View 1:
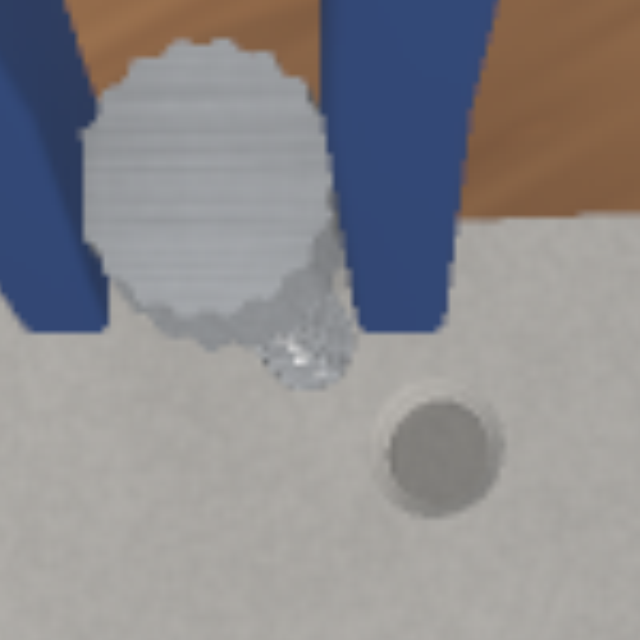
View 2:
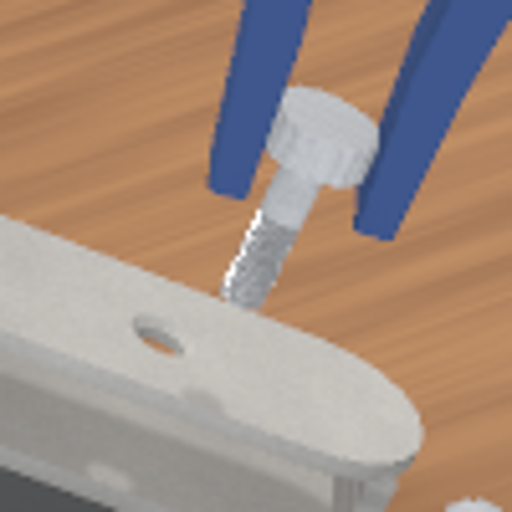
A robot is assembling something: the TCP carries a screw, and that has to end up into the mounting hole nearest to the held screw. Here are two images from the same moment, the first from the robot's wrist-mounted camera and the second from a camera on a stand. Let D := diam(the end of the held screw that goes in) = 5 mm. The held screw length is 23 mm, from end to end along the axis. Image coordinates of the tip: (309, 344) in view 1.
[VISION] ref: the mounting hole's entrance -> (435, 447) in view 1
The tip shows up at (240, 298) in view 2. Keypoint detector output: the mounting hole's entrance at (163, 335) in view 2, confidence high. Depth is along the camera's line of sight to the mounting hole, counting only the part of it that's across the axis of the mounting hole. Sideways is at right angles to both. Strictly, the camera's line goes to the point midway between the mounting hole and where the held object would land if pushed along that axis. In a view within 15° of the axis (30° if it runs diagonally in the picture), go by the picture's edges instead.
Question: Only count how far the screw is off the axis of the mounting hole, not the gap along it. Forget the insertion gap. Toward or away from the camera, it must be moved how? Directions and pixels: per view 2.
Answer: Away from the camera

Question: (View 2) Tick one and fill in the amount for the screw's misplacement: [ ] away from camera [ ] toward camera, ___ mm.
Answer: Toward camera, 2 mm

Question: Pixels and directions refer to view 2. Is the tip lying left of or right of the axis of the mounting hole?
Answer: right

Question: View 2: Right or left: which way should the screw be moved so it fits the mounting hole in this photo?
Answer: left
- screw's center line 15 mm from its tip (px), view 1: (244, 242)
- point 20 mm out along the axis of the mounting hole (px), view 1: (368, 321)
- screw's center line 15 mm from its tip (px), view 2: (298, 181)
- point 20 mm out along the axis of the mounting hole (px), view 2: (238, 182)
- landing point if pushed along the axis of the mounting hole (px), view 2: (207, 365)
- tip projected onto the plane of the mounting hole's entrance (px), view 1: (342, 398)
